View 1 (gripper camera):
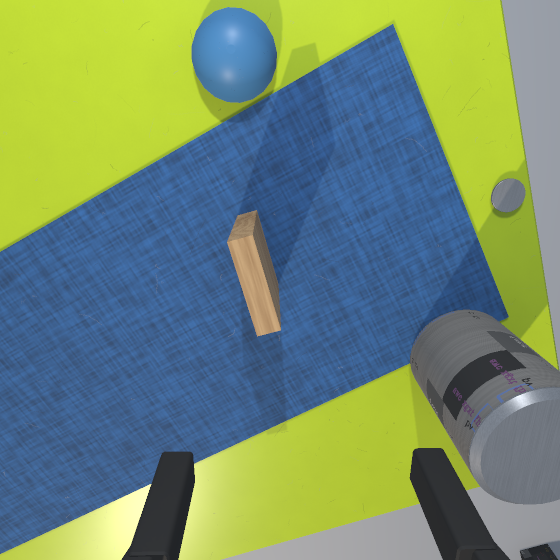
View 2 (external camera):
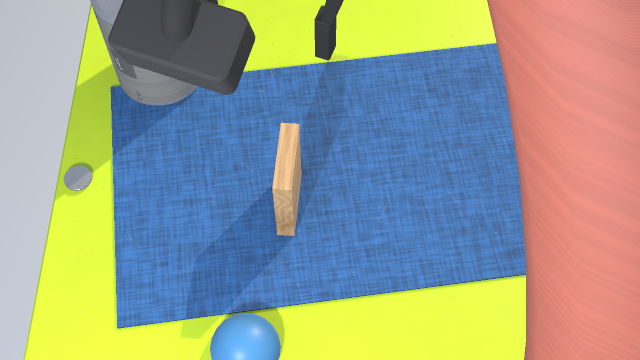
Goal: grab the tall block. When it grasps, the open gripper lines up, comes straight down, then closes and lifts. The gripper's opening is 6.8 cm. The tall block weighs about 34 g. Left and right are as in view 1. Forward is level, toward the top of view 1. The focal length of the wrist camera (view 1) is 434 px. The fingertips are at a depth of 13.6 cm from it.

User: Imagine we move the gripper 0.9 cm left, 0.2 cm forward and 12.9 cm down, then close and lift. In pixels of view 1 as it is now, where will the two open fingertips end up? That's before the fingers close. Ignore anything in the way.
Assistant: (214, 306) and (328, 305)

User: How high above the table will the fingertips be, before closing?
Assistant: 5.1 cm

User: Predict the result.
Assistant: It's held firmly, and lifts cleanly.

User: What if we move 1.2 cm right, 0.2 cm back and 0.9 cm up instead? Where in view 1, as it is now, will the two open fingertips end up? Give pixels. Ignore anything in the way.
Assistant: (230, 493) and (460, 489)

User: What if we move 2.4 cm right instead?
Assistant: (272, 465) and (487, 462)

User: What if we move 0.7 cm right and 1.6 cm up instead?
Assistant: (210, 507) and (452, 503)

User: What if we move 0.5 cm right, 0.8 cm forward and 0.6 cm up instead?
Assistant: (205, 459) and (433, 456)
